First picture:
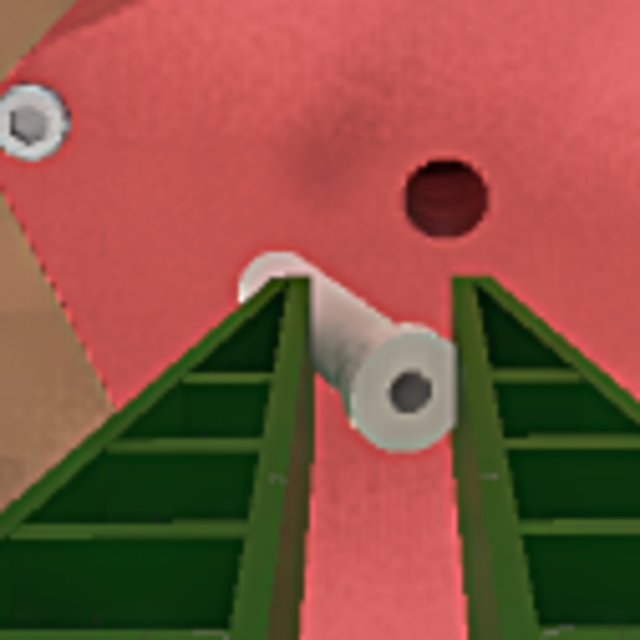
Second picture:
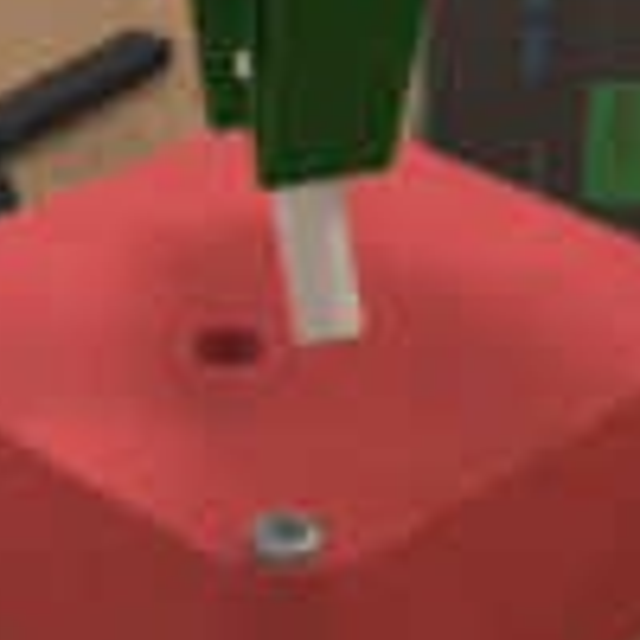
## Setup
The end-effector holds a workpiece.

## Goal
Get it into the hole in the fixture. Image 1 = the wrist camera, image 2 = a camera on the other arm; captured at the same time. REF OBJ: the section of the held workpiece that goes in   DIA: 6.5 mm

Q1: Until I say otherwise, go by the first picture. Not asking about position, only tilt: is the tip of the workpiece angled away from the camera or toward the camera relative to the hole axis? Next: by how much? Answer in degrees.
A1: away, 3°

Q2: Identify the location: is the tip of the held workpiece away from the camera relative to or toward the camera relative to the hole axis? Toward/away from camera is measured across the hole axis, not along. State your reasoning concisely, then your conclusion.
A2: The first picture: tip at (276, 289), hole at (446, 200)
The second picture: tip at (329, 333), hole at (225, 345)
Let g be the gap along the axis, d the offset away from the first picture's camera, and s the offset to the right in the first picture
s ≈ -14.1 mm
In the first picture it looks 5.5 mm out along the axis: 0.28 g + 0.95 d + 0.16 s = 5.5
In the second picture it looks 1.1 mm out along the axis: 0.86 g + 0.16 d + 0.48 s = 1.1
Solving: g = 8.1 mm, d = 5.8 mm
Answer: away

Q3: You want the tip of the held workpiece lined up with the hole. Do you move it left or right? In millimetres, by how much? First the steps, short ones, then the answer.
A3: Tip at (276, 289), hole at (446, 200)
Gap along the axis ≈ 8.1 mm
Pushed straight in, it lands at (281, 259)
Its miss has a component of 163.3 px left
Scale that way ≈ 11.56 px/mm
Offset = 163.3 / 11.56 = 14.1 mm
Answer: right, 14.1 mm
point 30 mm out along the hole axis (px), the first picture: (461, 316)
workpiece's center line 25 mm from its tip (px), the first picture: (394, 379)
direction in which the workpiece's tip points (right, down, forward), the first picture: [-0.38, -0.23, 0.90]
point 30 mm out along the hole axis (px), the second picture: (225, 74)
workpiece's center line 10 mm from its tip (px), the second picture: (312, 231)
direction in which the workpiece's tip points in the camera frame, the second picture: [0.17, 0.98, 0.12]
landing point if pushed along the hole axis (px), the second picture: (328, 405)
